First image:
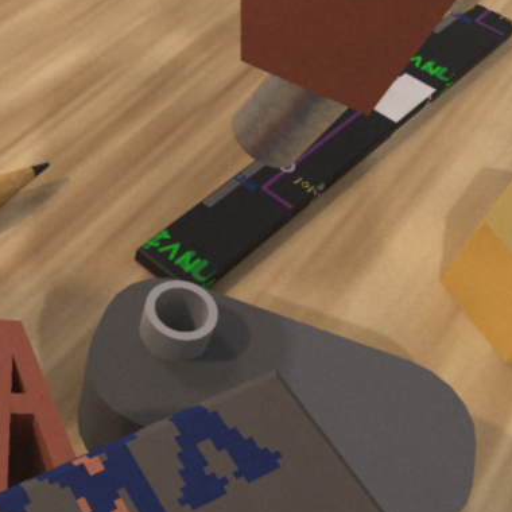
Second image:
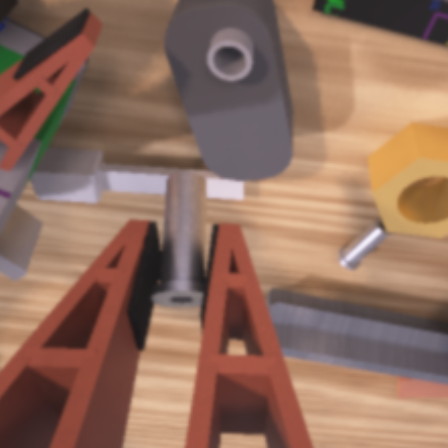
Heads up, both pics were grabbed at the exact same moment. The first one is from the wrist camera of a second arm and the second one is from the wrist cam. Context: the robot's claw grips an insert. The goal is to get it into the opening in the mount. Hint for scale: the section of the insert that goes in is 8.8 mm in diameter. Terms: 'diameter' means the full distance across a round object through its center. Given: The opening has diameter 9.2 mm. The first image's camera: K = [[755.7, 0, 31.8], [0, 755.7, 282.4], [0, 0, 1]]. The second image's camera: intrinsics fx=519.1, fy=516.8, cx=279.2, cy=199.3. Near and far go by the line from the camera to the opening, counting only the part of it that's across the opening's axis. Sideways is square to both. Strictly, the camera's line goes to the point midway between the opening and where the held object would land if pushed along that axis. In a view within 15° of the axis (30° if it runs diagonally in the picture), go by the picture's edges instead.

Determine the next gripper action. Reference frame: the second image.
Tilt the insert's rear end 9° left and 16° closer to the camera, pivoting on its leading end. Move the insert 4.0 mm right and 5.1 mm closer to the camera. Then push it straight in.
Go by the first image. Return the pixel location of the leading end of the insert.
(264, 137)
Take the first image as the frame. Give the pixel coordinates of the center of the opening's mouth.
(181, 309)
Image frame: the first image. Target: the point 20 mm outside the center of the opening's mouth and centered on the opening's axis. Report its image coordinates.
(207, 232)
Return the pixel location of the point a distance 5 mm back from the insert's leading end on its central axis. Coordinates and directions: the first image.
(290, 108)
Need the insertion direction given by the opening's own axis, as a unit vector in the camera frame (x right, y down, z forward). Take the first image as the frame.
[-0.03, 0.59, 0.80]
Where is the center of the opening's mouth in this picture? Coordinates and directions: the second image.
(229, 61)
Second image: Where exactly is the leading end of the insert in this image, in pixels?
(186, 182)
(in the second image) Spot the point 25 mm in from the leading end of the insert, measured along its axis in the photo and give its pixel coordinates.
(181, 292)
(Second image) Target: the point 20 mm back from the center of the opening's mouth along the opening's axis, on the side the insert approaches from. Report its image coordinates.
(221, 102)
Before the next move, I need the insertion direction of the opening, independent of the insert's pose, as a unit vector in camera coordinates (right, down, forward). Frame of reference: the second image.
[0.03, -0.71, 0.71]
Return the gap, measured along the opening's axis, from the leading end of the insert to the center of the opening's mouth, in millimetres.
44.8 mm
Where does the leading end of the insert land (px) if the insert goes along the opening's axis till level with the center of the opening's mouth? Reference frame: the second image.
(212, 73)
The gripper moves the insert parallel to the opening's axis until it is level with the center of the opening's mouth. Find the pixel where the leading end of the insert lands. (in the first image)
(189, 341)
